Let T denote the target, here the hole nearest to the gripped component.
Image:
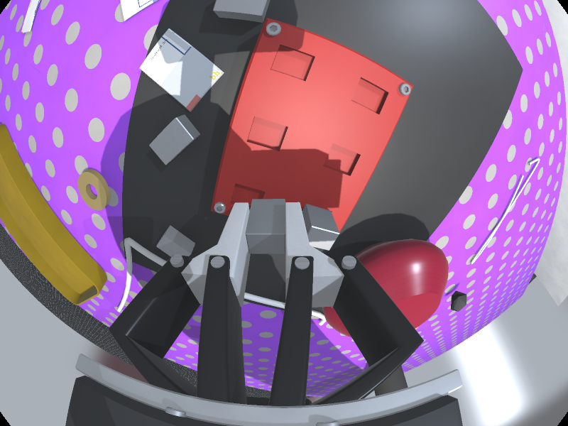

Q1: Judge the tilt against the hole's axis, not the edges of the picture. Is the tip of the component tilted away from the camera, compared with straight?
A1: No

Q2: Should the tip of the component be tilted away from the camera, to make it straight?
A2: Yes

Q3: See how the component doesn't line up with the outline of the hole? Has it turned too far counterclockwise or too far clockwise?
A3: counterclockwise

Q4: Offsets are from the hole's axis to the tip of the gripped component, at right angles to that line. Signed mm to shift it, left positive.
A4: 13 mm
